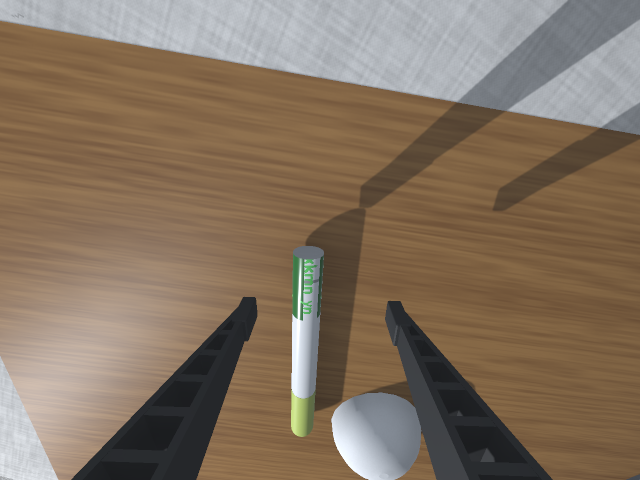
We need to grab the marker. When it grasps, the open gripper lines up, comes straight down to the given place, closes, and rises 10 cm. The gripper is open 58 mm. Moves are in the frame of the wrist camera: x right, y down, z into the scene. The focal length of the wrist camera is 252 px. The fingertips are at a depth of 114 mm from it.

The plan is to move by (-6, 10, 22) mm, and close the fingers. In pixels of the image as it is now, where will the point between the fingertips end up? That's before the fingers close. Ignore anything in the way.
(310, 316)

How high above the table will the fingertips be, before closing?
16 mm

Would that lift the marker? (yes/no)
no

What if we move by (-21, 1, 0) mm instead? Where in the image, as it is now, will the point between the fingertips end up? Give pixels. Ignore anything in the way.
(274, 309)

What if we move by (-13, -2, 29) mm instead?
(298, 291)

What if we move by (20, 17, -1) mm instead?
(367, 346)
